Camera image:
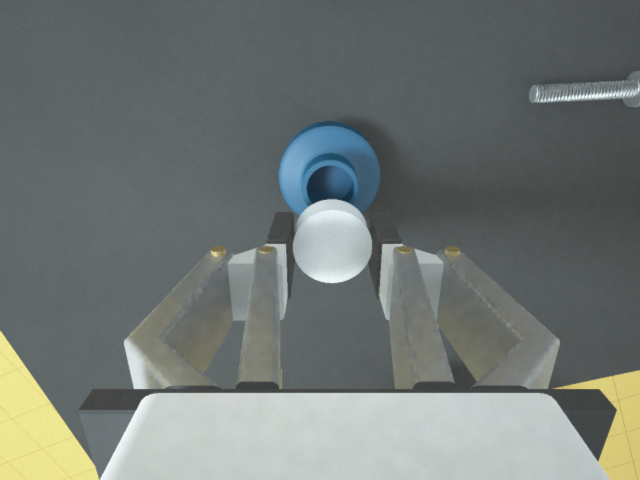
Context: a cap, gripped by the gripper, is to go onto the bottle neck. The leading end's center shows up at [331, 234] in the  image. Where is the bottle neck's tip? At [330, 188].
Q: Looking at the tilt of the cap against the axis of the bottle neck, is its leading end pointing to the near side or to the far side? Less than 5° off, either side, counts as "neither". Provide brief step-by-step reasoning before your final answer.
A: If it were straight, the cap would be seen about 22° from end-on
It's seen about 22° from end-on
Its rear end leans 22 - 22 = 0°
Final answer: neither

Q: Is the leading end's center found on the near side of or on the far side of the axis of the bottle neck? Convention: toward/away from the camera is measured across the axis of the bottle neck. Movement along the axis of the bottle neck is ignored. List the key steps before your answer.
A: Leading end at [331, 234], bottle neck at [330, 188]
Gap along the axis ≈ 8.5 mm
Pushed straight on, it lands at [330, 227]
Its miss has a component of 38.1 px to the far side
Scale that way ≈ 2.21 px/mm
Offset = 38.1 / 2.21 = 17.2 mm
Final answer: far side

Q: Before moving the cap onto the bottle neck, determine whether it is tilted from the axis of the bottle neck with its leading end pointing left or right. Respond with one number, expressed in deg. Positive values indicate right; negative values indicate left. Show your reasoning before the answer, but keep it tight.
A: Leading end at [331, 234]
10 mm back along its center line: [332, 243]
If it were straight, that would be at [331, 244]
The difference has a component of 0.4 px right
At about 2.51 px/mm, that's 0.4 / 2.51 = 0.2 mm
Its rear end leans asin(0.2 / 10) = 1° that way, so its leading end points left
Final answer: -1
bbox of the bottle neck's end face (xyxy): [302, 161, 358, 215]
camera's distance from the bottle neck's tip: 17.9 cm
